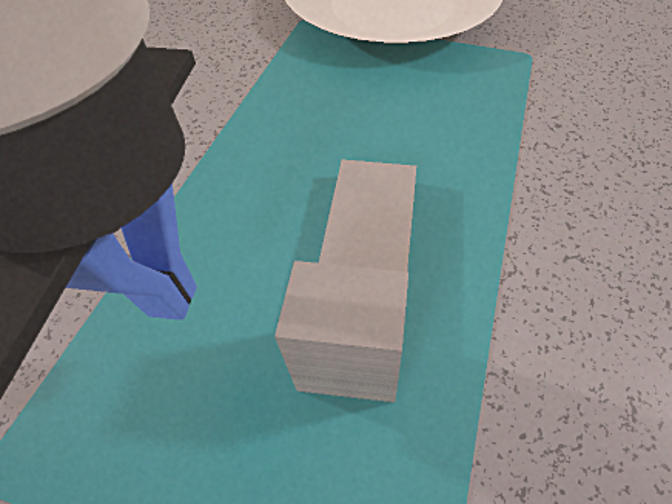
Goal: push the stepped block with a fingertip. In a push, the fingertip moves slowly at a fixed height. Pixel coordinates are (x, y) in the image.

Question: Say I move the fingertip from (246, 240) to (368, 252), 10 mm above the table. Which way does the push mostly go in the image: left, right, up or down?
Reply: right

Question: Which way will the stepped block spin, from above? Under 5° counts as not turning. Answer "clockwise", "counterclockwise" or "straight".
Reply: clockwise
